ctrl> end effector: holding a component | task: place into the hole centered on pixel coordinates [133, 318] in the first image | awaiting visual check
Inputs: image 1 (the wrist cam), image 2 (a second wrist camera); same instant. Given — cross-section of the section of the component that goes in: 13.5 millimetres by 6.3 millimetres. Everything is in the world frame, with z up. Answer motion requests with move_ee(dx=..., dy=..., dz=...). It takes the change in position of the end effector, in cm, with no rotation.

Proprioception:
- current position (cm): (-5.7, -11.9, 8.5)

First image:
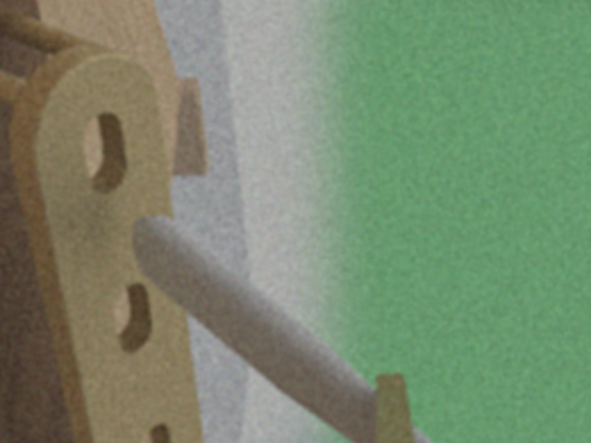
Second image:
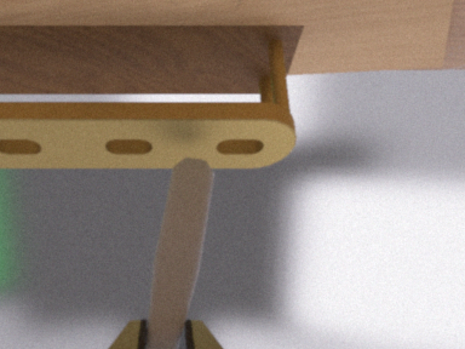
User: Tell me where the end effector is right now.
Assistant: (-5.7, -11.9, 8.5)
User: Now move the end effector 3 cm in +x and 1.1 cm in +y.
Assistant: move_ee(dx=3.0, dy=1.1, dz=0.0)
